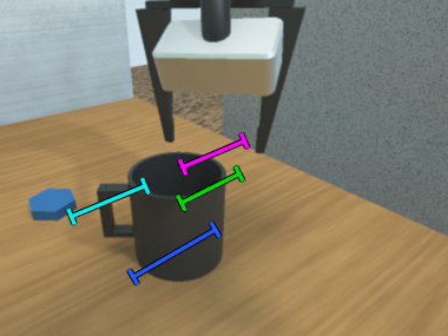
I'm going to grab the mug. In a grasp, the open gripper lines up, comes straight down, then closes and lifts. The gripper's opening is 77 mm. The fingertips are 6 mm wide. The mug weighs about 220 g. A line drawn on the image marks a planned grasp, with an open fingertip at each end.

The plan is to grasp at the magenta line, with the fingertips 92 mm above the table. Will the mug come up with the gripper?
No.
